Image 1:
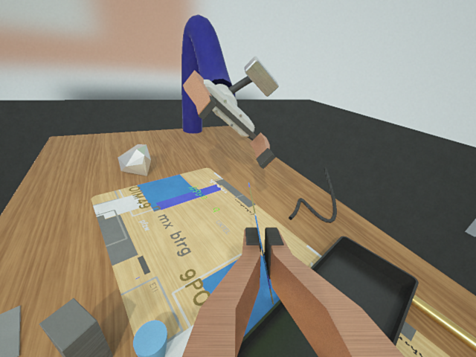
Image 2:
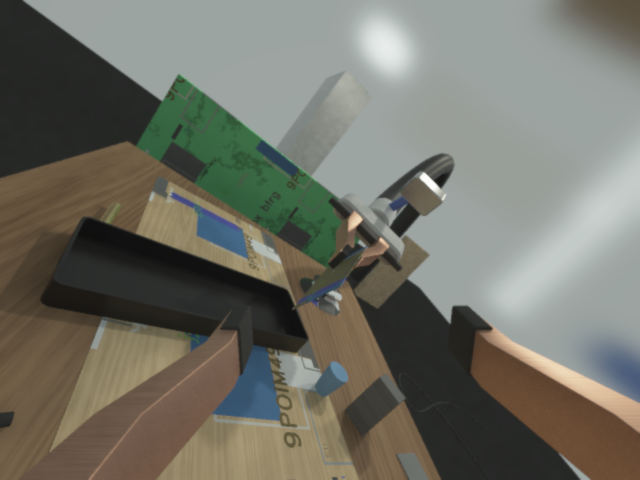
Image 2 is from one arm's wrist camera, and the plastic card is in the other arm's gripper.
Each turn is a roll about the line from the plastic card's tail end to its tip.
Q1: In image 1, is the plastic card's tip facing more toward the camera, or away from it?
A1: Away
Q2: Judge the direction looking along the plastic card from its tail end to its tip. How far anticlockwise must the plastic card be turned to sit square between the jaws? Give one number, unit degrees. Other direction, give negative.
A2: -11.7
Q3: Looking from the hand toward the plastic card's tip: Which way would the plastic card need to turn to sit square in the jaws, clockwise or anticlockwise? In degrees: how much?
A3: 11.7 deg clockwise
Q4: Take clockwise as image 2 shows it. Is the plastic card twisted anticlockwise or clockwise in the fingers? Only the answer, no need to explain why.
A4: Clockwise
